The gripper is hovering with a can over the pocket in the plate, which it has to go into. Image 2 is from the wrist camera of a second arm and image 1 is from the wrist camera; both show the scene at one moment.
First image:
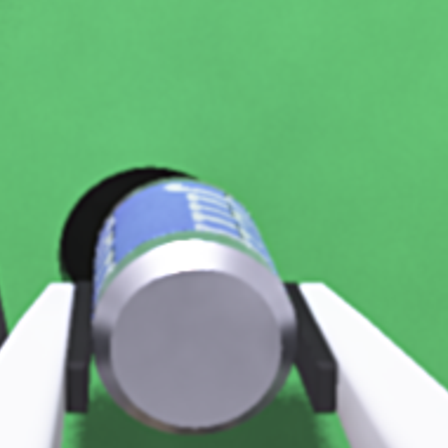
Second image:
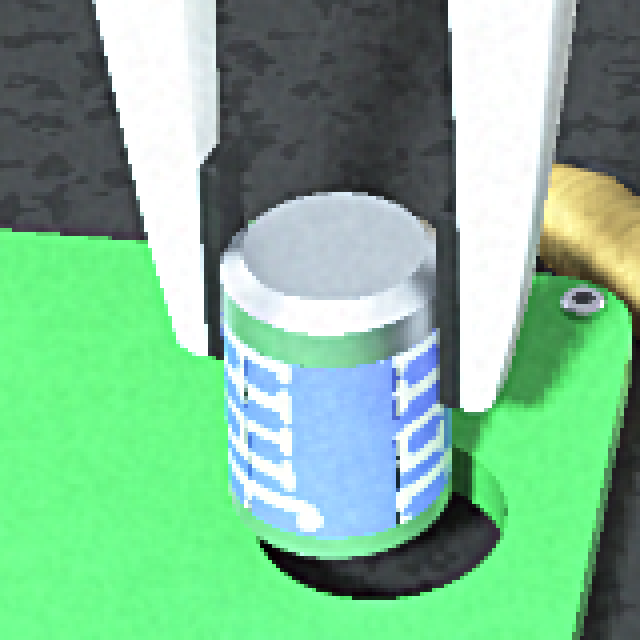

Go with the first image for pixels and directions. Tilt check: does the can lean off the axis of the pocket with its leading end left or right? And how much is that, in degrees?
0 degrees

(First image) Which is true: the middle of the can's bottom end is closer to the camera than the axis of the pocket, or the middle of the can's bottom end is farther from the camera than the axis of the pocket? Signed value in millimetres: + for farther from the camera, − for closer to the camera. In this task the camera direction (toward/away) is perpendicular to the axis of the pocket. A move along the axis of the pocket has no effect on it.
-0.5

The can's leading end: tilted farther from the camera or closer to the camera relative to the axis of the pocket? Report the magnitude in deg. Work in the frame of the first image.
0 degrees

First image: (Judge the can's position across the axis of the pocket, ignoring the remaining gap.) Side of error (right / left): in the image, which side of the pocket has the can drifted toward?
Right

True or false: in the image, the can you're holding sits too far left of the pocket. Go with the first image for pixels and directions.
False
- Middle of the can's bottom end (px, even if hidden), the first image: (178, 252)
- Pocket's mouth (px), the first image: (150, 256)
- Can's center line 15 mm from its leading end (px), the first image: (185, 295)
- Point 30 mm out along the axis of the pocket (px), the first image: (159, 353)
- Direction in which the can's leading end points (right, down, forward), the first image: [0.00, -0.19, 0.98]
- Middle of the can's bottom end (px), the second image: (342, 500)
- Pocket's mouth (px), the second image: (380, 513)
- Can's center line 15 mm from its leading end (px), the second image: (338, 373)
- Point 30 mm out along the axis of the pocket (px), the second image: (374, 256)
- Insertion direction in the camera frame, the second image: [-0.01, 0.91, 0.42]
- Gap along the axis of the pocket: 1.5 mm
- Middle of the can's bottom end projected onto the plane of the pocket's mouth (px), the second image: (342, 512)
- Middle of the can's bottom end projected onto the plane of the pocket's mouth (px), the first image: (177, 249)
